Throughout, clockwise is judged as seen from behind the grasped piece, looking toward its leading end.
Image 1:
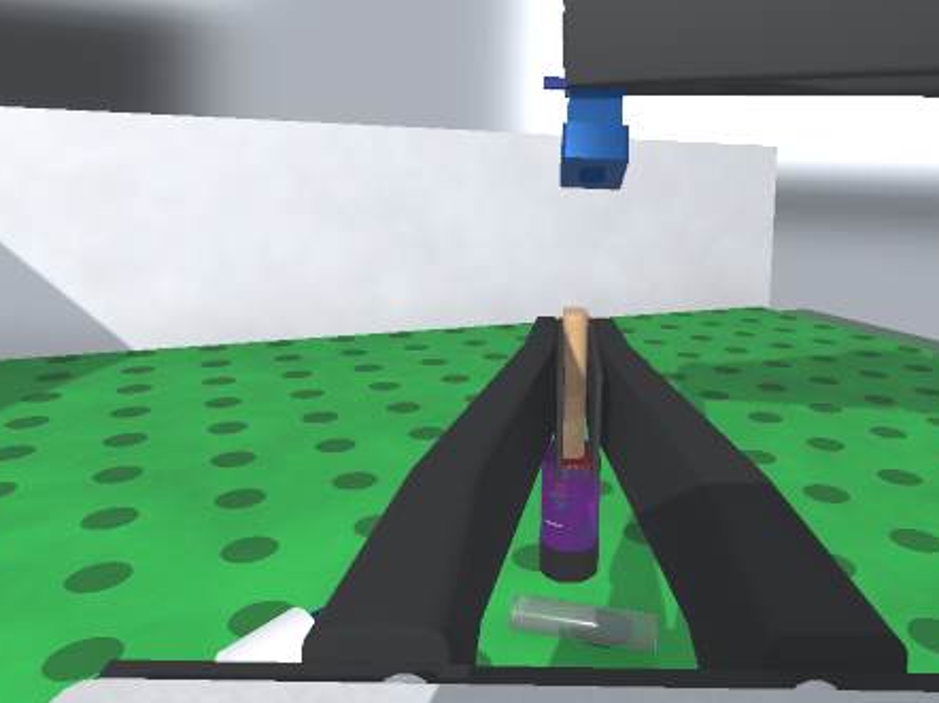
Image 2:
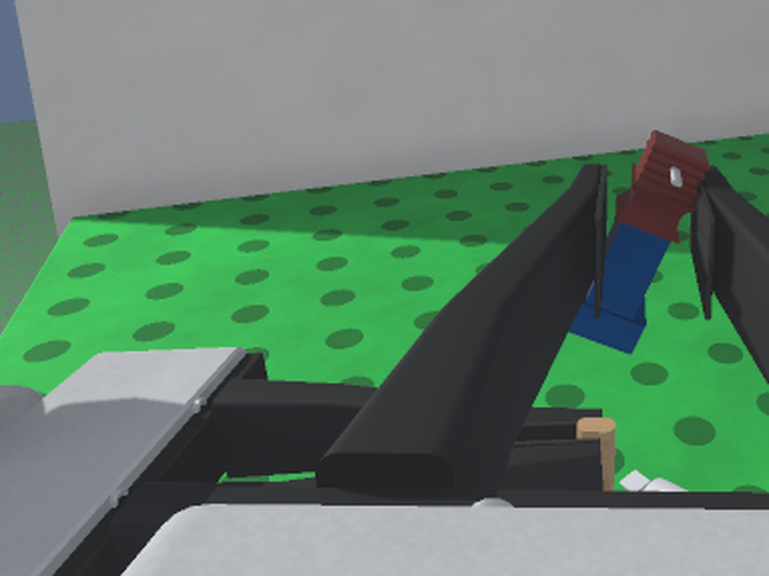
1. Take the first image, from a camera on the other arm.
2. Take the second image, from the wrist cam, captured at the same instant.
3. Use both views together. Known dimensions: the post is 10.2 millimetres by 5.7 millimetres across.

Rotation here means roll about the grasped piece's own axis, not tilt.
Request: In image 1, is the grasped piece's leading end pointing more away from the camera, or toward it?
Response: Toward

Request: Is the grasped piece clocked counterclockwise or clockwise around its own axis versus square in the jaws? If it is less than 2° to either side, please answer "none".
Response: none
